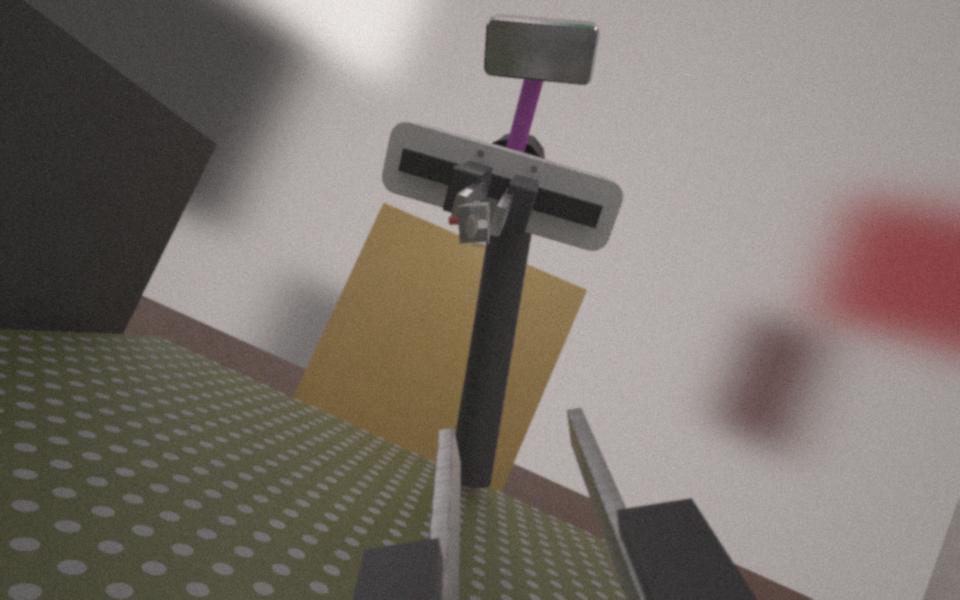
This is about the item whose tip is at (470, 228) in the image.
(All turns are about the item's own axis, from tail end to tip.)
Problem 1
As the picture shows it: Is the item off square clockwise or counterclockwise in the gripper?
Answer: counterclockwise

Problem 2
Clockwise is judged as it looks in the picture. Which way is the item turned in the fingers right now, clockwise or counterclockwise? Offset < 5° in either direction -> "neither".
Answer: counterclockwise

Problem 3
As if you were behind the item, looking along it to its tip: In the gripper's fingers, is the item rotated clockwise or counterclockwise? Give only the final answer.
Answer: clockwise
